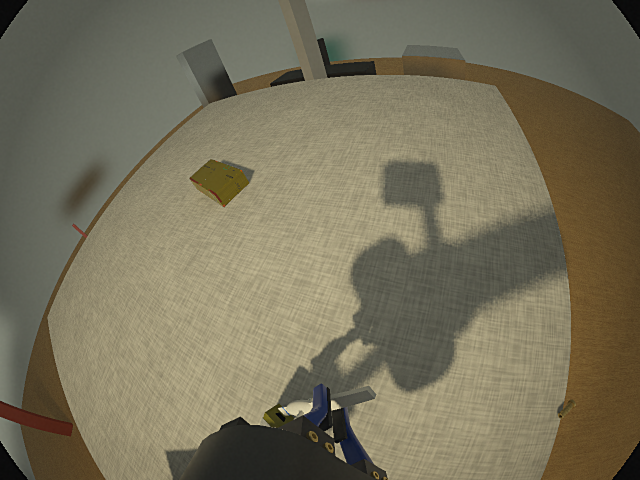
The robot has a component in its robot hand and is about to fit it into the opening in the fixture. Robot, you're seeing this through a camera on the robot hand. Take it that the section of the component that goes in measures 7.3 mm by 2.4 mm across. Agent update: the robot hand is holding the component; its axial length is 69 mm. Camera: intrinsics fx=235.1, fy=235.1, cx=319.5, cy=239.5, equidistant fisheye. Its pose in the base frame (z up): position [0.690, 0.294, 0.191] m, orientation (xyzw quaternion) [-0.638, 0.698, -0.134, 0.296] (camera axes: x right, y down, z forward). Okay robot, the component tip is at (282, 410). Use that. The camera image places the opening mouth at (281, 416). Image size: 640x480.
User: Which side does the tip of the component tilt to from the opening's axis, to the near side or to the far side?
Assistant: far side
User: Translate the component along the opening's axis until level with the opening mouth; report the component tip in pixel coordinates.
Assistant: (281, 413)
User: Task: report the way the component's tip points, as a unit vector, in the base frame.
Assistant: [-0.19, 0.84, -0.51]
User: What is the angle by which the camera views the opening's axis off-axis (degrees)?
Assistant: 27°
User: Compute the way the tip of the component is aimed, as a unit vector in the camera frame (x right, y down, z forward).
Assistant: [-0.69, 0.57, 0.45]
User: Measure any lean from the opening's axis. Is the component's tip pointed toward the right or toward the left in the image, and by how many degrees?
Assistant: Toward the left, 30°
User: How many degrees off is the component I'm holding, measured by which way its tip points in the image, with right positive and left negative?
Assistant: -30°
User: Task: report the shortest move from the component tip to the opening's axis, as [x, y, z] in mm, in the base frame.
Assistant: [-1.9, -0.5, 1.1]
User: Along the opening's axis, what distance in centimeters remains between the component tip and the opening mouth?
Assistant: 0.5 cm
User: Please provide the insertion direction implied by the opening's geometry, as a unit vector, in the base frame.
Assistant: [-0.54, 0.48, -0.69]
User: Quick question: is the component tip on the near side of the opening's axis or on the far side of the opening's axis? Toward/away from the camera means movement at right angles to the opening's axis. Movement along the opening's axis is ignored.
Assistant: far side
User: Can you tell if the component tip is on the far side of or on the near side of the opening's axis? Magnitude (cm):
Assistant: far side, 0.2 cm
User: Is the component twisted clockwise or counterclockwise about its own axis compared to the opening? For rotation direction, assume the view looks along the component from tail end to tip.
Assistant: counterclockwise
